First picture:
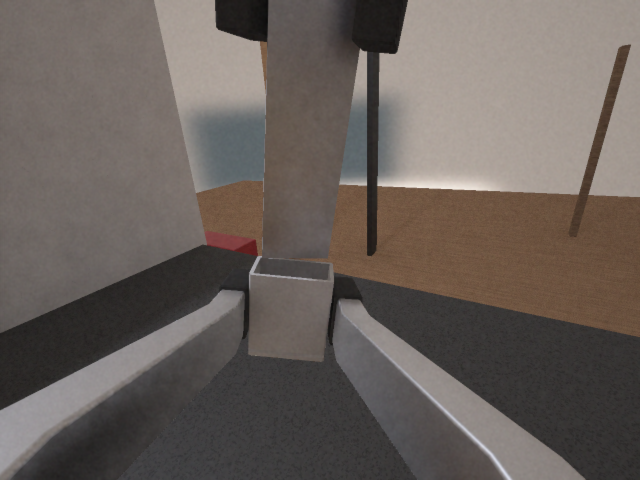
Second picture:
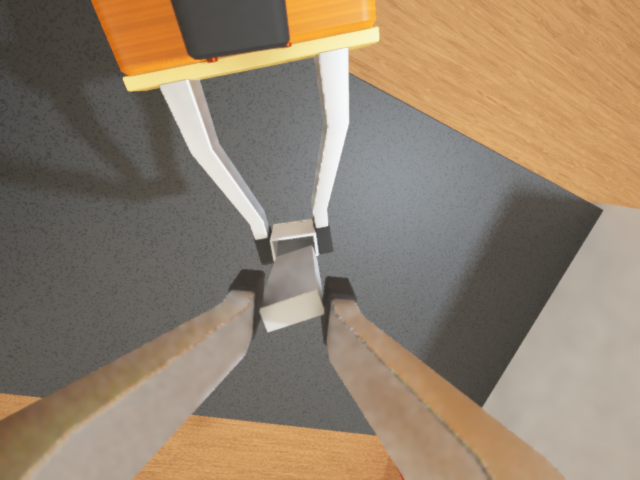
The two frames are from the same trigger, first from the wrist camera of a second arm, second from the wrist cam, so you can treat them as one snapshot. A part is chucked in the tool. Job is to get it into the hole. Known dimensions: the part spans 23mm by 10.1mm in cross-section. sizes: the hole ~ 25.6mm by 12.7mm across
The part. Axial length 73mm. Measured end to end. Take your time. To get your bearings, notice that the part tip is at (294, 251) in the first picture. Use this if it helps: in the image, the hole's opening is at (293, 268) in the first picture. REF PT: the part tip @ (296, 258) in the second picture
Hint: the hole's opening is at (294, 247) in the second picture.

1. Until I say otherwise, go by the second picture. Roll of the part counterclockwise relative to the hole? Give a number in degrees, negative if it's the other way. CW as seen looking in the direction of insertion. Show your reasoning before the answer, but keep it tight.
Across its tip, its midline runs from (279, 264) to (314, 252)
Matched to the hole, that would run from (278, 261) to (315, 255)
So it's rolled about 11° counterclockwise
So: 11
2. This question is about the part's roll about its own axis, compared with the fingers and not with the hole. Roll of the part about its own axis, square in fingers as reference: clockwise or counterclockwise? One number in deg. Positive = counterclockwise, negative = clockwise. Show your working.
Across its tip, its midline runs from (279, 264) to (314, 252)
Square in the fingers, that would run from (277, 256) to (315, 260)
So it's rolled about 24° counterclockwise
So: 24
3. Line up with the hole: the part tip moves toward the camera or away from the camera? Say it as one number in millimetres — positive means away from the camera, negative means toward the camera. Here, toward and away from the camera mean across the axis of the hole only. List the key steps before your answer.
The second picture: tip at (296, 258), hole at (294, 247)
The first picture: tip at (294, 251), hole at (293, 268)
Let g be the gap along the axis, d the offset away from the second picture's camera, and s the offset to the right in the second picture
s ≈ 1.2 mm
In the second picture it looks 6.5 mm out along the axis: 0.35 g + 0.94 d - 0.01 s = 6.5
In the first picture it looks 6.2 mm out along the axis: 0.9 g + 0.44 d + 0.08 s = 6.2
Solving: g = 4.2 mm, d = 5.4 mm
So: -5.4
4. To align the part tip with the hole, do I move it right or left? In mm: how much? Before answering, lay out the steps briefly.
Tip at (296, 258), hole at (294, 247)
Gap along the axis ≈ 4.2 mm
Pushed straight in, it lands at (296, 255)
Its miss has a component of 1.9 px right
Scale that way ≈ 1.62 px/mm
Offset = 1.9 / 1.62 = 1.2 mm
So: 1.2 mm left
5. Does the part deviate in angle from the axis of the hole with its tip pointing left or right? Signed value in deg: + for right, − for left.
2
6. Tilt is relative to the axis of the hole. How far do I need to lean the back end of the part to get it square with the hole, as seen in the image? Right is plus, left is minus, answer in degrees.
2°
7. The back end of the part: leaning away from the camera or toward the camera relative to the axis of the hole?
toward
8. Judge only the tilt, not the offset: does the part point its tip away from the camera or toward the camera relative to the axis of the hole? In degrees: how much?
7° away
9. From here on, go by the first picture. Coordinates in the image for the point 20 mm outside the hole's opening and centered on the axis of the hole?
(297, 213)
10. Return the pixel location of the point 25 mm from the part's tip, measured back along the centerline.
(300, 184)
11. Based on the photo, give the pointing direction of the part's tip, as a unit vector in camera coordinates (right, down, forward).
[-0.10, 0.87, 0.48]
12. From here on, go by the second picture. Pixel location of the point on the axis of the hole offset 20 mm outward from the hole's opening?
(294, 260)
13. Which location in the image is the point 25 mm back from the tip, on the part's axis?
(295, 271)
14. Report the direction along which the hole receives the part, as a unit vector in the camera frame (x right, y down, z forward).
[-0.06, -0.34, 0.94]
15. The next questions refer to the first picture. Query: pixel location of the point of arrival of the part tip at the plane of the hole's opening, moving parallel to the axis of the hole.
(293, 261)
